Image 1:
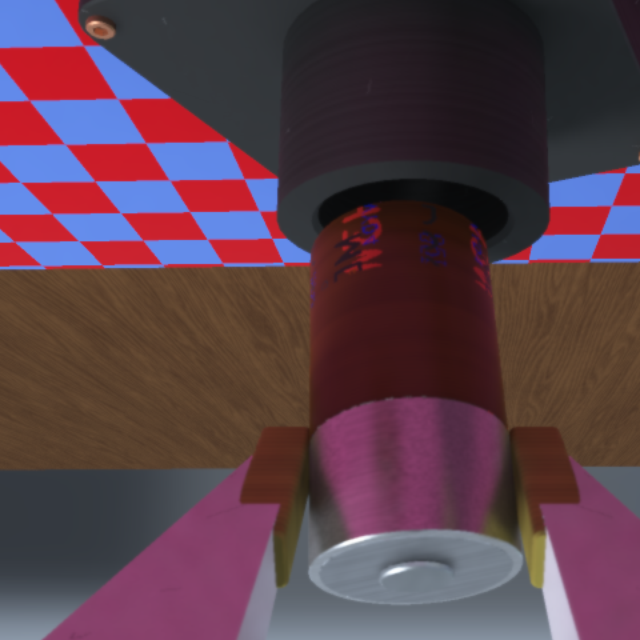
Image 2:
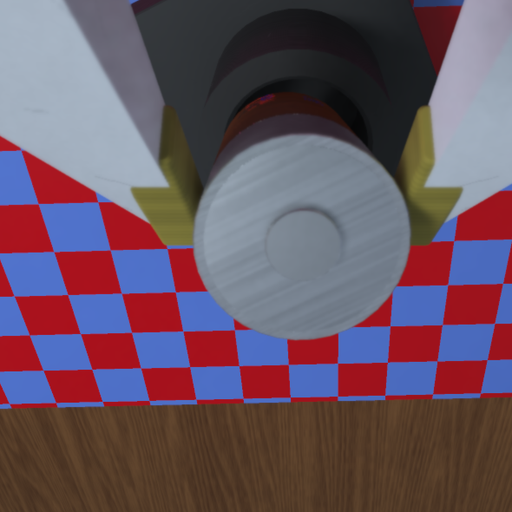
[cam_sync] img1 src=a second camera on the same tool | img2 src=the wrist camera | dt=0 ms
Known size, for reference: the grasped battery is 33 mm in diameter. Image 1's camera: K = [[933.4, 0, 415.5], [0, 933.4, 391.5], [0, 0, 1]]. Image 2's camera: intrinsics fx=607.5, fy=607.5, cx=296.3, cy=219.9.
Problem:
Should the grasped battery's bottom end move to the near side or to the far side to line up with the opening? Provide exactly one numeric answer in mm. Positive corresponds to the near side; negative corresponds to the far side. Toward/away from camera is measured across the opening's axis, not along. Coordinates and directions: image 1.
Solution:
-0.2
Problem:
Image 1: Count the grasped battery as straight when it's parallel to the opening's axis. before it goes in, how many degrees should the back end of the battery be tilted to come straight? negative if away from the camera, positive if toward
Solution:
-17°
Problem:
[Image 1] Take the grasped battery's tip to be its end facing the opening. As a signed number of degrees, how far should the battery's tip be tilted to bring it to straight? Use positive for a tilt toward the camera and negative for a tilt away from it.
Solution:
+17°
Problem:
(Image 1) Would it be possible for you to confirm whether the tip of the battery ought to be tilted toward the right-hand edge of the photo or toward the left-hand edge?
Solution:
It ought to be tilted toward the right-hand edge.
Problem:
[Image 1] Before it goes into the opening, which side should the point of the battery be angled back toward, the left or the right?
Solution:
It should be angled back toward the right.
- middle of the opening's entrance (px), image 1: (413, 224)
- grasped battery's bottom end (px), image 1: (399, 259)
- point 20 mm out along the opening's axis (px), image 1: (413, 326)
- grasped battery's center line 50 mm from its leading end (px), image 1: (412, 506)
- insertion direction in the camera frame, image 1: [0.00, -0.97, 0.23]
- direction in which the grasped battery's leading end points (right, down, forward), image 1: [-0.05, -0.86, 0.50]
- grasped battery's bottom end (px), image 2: (287, 159)
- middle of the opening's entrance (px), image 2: (298, 147)
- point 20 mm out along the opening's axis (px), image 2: (298, 188)
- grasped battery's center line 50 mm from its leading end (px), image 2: (298, 221)
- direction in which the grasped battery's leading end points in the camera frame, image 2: [-0.05, -0.30, 0.95]
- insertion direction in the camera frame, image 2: [0.00, -0.56, 0.83]
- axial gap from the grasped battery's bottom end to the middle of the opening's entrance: 7.0 mm
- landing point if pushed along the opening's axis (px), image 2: (287, 146)
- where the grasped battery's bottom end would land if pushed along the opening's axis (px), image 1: (399, 224)
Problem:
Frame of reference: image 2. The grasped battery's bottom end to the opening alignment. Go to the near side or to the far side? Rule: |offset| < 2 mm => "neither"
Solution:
neither
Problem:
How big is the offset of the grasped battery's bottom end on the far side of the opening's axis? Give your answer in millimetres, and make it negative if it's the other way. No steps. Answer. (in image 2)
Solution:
-0.2
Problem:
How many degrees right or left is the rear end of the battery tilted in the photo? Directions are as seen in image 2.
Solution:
3° right.
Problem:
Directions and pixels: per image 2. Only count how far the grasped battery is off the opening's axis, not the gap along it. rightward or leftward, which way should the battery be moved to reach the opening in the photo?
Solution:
rightward
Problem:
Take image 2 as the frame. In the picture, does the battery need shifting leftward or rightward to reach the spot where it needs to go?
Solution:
It needs shifting rightward.
